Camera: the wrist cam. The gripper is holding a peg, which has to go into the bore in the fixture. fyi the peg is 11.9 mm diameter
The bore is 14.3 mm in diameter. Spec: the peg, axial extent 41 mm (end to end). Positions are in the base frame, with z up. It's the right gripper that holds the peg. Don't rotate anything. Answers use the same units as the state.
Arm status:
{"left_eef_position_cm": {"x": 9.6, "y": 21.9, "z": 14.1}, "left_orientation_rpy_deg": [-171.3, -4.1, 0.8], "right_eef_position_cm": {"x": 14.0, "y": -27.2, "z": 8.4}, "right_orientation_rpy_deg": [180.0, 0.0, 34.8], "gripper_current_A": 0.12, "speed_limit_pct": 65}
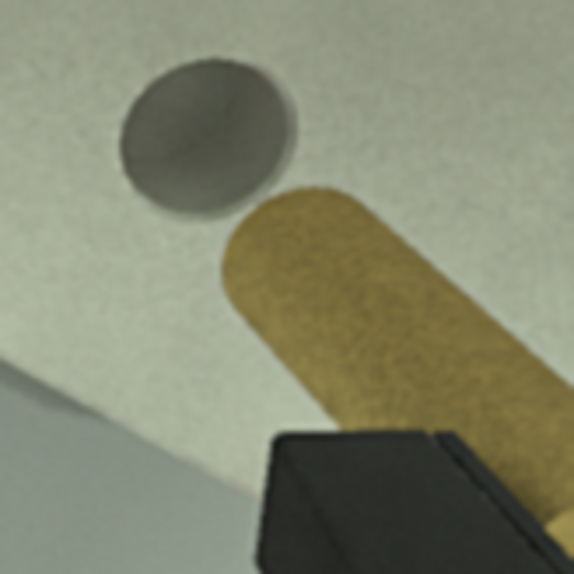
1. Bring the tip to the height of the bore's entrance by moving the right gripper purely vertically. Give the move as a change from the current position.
{"x": 0.0, "y": 0.0, "z": -2.4}
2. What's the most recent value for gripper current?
0.12 A
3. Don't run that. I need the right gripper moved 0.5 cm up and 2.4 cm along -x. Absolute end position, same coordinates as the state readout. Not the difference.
{"x": 11.6, "y": -27.2, "z": 8.9}
